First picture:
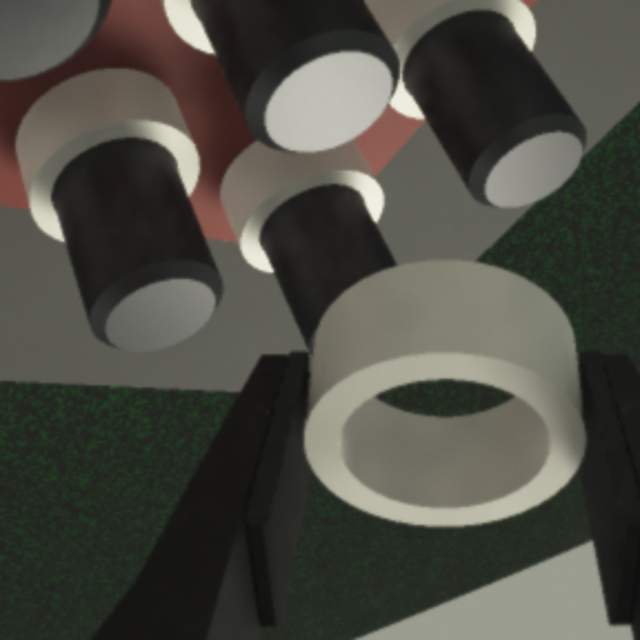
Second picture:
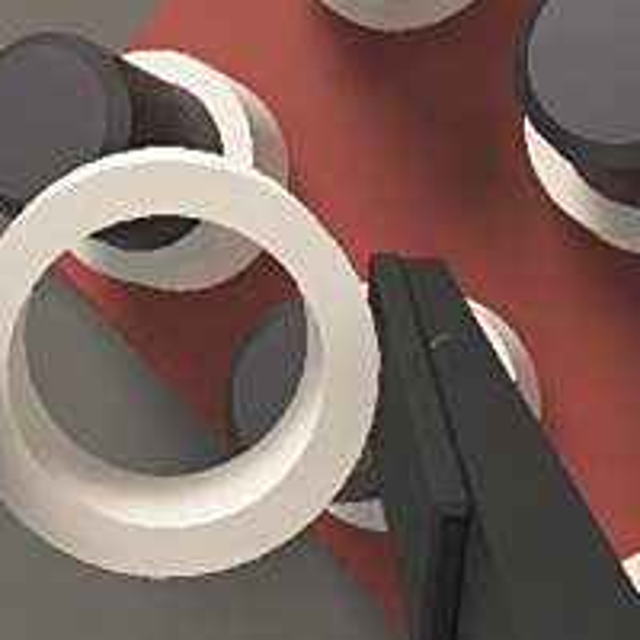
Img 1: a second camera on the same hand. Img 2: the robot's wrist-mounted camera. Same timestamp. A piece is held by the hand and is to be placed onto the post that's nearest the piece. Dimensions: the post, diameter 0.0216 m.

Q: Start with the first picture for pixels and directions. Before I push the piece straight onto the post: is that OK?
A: Not yet. Swing the piece's back end 19.5 deg to the right and 20.9 deg away from the viewer, pivoting on its leading end. Move the piece 2.0 mm to the right and 3.0 mm toward the viewer. Then guide it straight on.
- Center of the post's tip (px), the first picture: (329, 103)
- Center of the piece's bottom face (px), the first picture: (444, 355)
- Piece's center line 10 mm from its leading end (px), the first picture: (444, 423)
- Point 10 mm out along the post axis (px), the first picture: (358, 156)
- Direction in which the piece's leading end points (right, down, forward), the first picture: [-0.01, -0.76, 0.65]
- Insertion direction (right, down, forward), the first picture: [-0.42, -0.82, 0.39]
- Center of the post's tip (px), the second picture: (313, 397)
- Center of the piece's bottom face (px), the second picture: (166, 338)
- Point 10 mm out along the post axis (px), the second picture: (278, 394)
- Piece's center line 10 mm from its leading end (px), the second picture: (166, 363)
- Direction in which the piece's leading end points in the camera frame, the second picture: [-0.01, -0.17, 0.98]
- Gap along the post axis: 38.3 mm
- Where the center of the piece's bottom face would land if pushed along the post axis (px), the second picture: (324, 363)
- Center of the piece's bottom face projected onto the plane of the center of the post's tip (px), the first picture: (323, 123)
